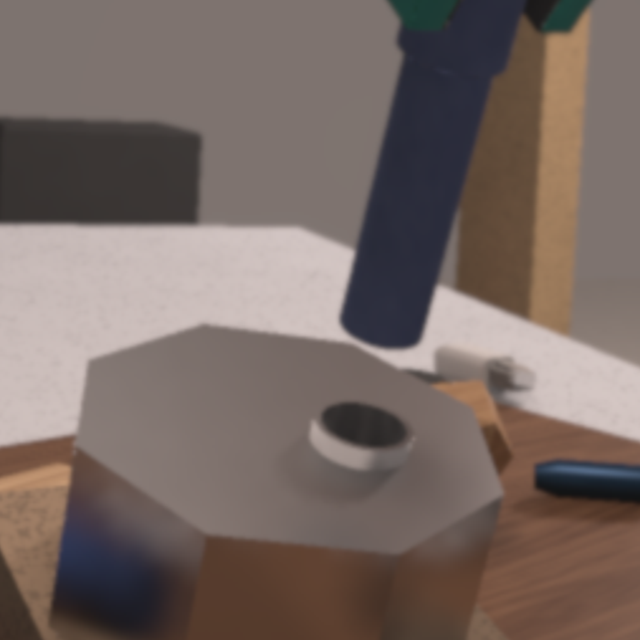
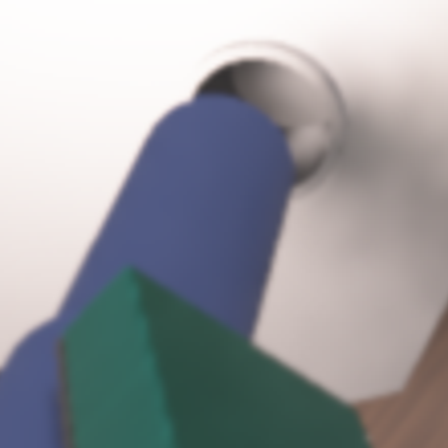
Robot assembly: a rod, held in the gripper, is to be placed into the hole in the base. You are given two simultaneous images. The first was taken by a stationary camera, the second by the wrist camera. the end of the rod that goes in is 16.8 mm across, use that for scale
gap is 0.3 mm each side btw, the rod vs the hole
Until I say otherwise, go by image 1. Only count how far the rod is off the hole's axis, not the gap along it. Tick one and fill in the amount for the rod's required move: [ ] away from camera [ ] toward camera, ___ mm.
Toward camera, 1.0 mm
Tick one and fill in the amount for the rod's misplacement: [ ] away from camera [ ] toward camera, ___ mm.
Away from camera, 1.0 mm
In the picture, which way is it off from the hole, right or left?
left
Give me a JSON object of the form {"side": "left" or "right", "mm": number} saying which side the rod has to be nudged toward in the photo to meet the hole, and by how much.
{"side": "right", "mm": 0.9}
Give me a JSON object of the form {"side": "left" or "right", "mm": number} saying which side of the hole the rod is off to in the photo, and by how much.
{"side": "left", "mm": 0.9}
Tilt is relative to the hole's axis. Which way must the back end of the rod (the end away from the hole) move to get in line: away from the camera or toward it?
Away from the camera
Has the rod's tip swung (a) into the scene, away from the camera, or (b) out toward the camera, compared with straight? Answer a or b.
a
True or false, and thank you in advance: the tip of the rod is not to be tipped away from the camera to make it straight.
True
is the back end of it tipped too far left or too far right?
right
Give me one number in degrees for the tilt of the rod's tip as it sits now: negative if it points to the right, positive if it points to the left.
+2°
